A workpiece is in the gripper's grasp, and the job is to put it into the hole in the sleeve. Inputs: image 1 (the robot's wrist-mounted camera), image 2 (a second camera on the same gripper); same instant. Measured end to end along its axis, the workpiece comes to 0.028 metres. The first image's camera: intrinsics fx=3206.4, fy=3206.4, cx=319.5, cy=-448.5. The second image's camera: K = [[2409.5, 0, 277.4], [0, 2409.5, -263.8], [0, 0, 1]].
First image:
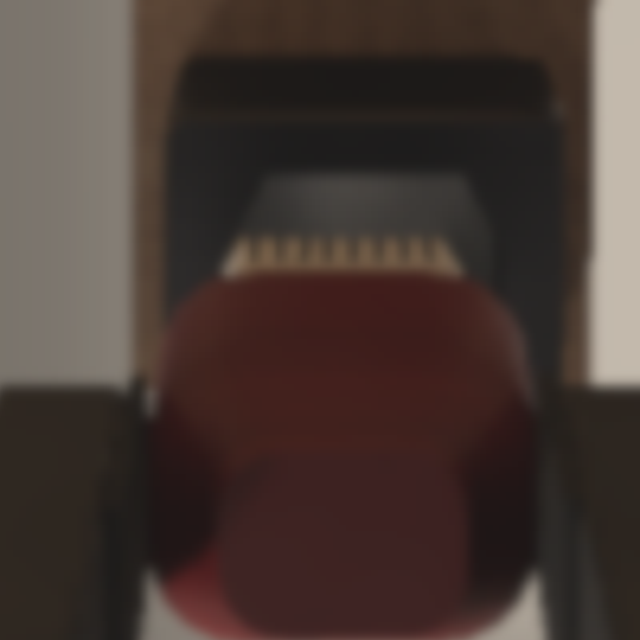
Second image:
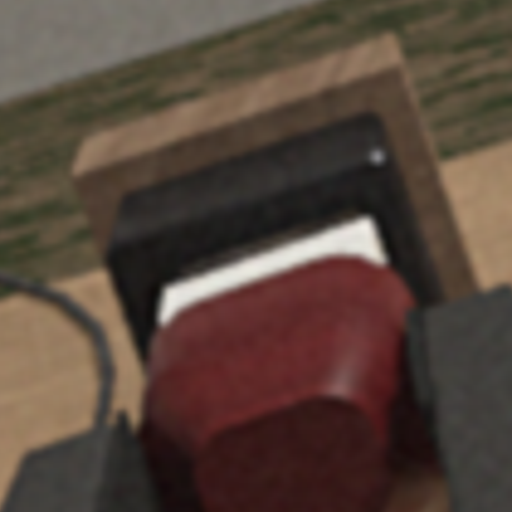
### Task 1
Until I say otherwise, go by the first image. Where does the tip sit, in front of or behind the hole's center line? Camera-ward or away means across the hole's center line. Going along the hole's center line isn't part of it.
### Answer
Behind

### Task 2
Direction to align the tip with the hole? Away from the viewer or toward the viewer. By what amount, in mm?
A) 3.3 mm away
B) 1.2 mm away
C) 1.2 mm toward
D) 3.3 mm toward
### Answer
C

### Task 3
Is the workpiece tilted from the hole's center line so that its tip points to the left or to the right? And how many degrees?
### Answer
0.0°

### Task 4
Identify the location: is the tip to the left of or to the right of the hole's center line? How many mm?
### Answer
Left, 1.3 mm

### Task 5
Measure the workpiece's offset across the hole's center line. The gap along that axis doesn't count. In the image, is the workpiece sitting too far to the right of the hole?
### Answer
No
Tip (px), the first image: (341, 338)
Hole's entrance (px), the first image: (364, 273)
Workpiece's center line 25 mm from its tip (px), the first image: (342, 517)
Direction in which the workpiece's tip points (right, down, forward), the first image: [0.01, -0.08, 1.00]
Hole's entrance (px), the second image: (282, 311)
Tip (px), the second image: (293, 323)
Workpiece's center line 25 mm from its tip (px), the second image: (293, 456)
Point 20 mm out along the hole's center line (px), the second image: (281, 408)
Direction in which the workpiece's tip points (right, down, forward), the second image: [0.01, -0.08, 1.00]
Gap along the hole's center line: 7.5 mm
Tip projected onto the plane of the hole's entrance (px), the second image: (293, 290)
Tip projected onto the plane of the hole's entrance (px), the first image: (341, 294)

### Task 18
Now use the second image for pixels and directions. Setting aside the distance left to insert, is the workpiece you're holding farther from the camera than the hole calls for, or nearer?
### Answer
Nearer

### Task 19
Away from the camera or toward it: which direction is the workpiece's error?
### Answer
Toward the camera.
